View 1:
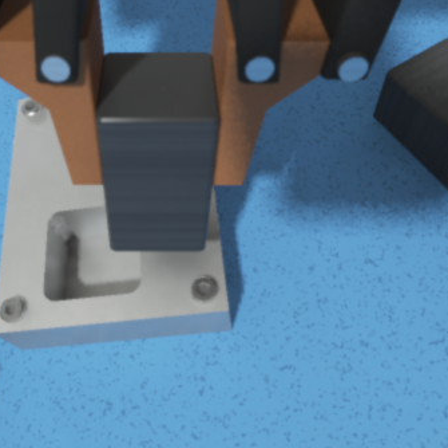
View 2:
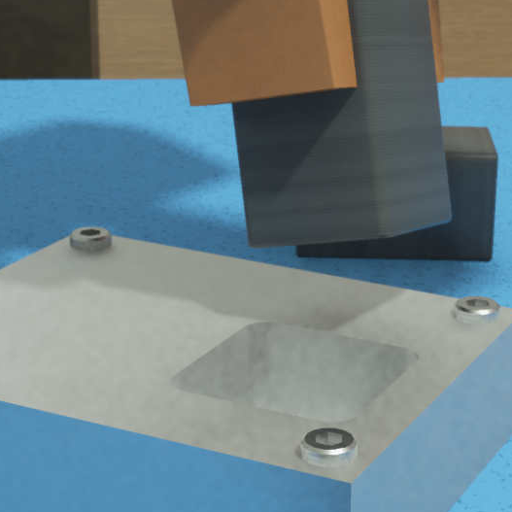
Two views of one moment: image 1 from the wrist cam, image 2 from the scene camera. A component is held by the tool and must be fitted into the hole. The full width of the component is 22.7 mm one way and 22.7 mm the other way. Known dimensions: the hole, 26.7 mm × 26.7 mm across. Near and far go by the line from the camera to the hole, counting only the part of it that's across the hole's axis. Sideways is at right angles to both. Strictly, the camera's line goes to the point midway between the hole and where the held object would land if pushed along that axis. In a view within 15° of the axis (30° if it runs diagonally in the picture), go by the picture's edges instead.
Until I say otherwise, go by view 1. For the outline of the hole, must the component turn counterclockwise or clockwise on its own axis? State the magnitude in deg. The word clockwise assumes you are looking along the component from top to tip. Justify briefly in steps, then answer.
Across its tip, its midline runs from (114, 215) to (201, 215)
Matched to the hole, that would run from (114, 216) to (201, 214)
So it's rolled about 2° clockwise
So: 2 degrees counterclockwise
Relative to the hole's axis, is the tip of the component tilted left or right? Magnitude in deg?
15 degrees left
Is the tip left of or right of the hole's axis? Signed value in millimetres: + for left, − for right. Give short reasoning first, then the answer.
Tip at (157, 215), hole at (92, 250)
Gap along the axis ≈ 12.6 mm
Pushed straight in, it lands at (165, 236)
Its miss has a component of 71.2 px right
Scale that way ≈ 3.68 px/mm
Offset = 71.2 / 3.68 = 19.3 mm
So: -19.3
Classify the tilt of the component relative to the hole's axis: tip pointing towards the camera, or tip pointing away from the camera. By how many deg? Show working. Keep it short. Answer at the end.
Tip at (157, 215)
30 mm back along its center line: (157, 121)
If it were straight, that would be at (132, 148)
The difference has a component of 16.5 px away from the camera
At about 4.0 px/mm, that's 16.5 / 4.0 = 4.1 mm
Its top leans asin(4.1 / 30) = 8° that way, so its tip points towards the camera
So: 8 degrees towards
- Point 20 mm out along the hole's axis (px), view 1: (69, 218)
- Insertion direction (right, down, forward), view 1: [0.17, 0.49, 0.86]
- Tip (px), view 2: (352, 234)
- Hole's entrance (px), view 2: (297, 368)
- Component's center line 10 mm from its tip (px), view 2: (344, 165)
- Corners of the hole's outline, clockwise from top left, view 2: (159, 385), (256, 318), (426, 352), (345, 426)
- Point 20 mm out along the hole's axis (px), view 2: (299, 227)
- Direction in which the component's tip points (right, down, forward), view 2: [0.11, 0.99, 0.08]
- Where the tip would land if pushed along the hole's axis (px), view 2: (350, 316)
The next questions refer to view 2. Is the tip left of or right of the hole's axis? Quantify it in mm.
7.3 mm right
